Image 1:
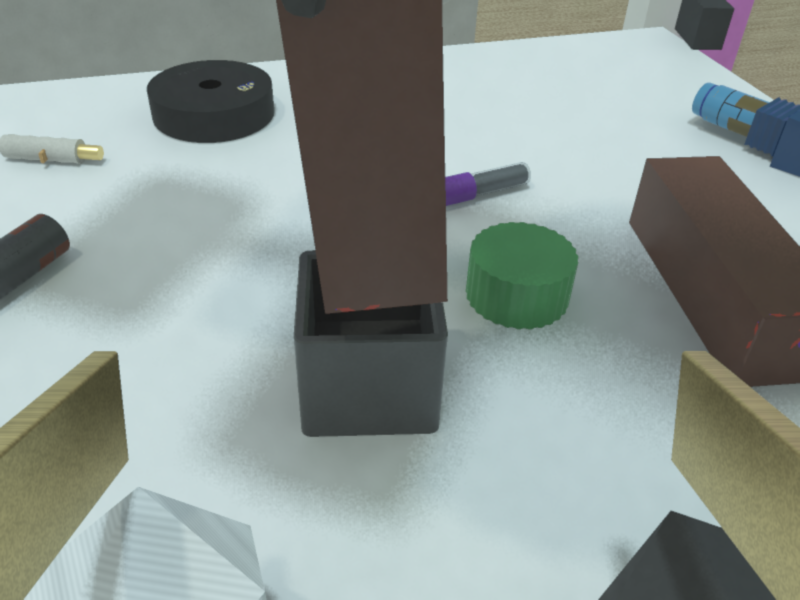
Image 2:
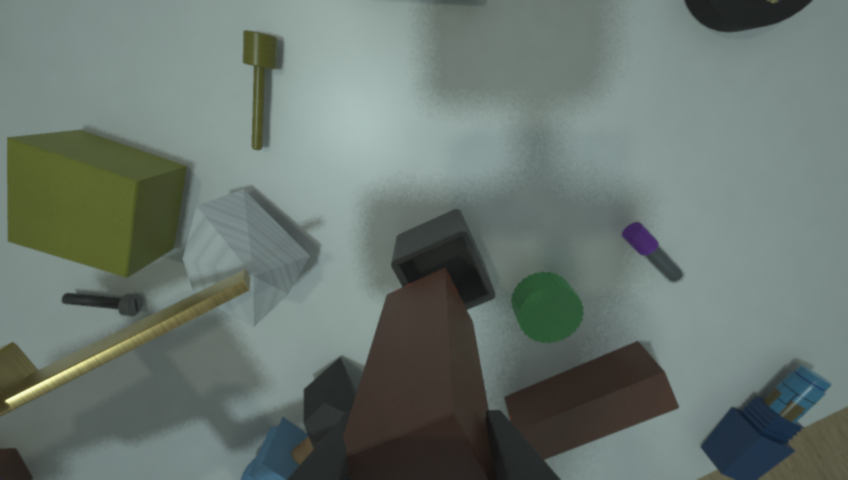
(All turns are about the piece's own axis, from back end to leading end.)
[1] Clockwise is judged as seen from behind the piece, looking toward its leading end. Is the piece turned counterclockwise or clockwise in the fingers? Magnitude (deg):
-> Counterclockwise, 27°

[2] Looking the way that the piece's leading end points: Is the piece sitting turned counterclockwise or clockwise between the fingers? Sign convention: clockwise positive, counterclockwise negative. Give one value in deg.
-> -27
